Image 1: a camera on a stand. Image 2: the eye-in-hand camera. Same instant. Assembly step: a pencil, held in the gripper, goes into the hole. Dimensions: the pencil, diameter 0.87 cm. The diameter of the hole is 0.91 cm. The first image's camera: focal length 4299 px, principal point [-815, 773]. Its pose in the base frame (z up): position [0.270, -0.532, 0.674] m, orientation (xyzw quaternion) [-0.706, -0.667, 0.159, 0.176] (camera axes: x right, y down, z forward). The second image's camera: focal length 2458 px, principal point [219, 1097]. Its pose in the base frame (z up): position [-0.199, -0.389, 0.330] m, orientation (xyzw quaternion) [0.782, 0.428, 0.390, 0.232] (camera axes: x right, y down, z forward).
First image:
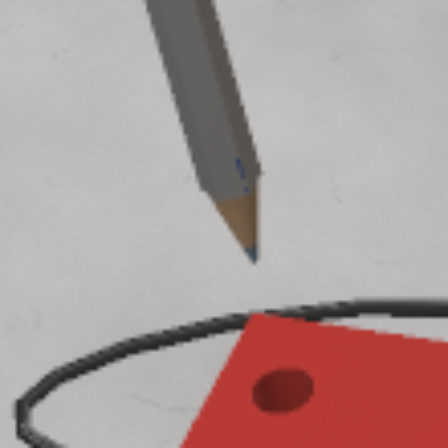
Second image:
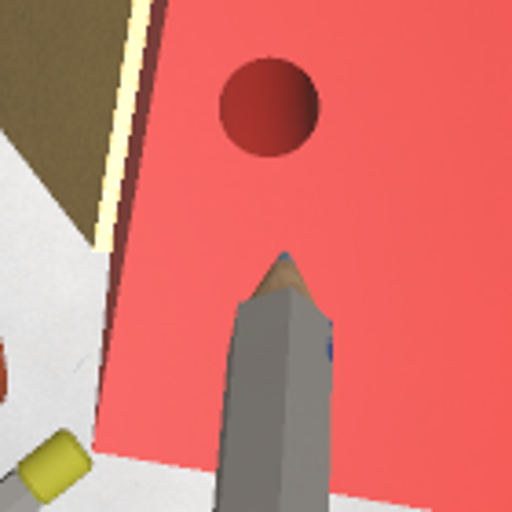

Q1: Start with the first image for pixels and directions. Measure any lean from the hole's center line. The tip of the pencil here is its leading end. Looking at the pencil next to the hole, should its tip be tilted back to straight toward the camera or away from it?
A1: Its tip should be tilted back away from the camera.
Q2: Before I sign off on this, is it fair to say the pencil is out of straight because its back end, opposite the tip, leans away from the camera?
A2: Yes
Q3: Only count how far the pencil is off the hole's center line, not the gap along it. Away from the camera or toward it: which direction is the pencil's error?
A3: Toward the camera.
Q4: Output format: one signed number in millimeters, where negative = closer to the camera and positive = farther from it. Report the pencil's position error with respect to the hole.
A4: -0.9
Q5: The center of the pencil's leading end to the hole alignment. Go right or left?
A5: left
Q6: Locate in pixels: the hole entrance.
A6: [282, 390]
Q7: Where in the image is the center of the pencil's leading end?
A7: [254, 261]
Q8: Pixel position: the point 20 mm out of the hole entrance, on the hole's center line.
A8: [257, 297]
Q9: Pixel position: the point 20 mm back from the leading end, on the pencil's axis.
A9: [224, 157]
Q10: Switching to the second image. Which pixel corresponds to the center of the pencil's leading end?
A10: [284, 256]
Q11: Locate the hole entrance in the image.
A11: [269, 108]
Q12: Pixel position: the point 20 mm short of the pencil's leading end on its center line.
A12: [278, 364]
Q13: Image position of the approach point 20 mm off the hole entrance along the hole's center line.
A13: [269, 207]
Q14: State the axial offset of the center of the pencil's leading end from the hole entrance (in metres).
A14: 0.0280
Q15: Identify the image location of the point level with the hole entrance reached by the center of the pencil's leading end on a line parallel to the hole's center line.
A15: [282, 113]
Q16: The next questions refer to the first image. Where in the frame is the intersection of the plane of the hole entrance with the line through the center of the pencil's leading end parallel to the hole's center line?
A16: [290, 393]
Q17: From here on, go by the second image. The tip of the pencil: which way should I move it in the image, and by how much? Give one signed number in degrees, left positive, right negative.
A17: 2°
